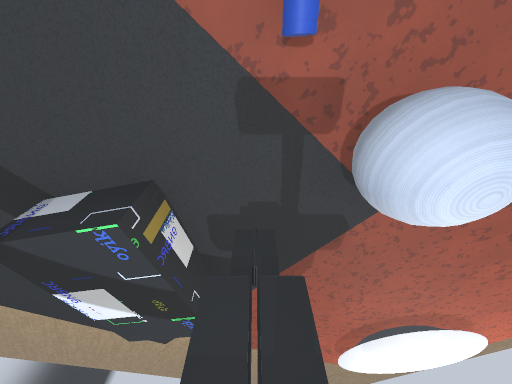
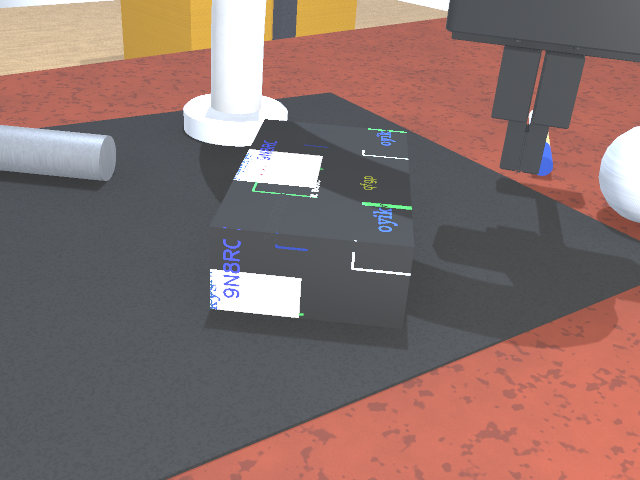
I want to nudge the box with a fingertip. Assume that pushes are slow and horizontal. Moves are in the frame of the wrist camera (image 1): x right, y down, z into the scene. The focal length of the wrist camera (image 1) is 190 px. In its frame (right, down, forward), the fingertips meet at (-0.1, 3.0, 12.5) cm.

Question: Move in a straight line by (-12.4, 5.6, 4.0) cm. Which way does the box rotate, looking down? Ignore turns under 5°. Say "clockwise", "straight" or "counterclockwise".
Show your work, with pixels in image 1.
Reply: The push goes from (254, 237) to (110, 291).
In image 1, it goes mostly left.
The center of mass is at (139, 276). Projected to the push's height, it's at (128, 295).
The push's line passes above the center of mass.
Pushing left, above the center of mass, turns it counterclockwise.
Answer: counterclockwise
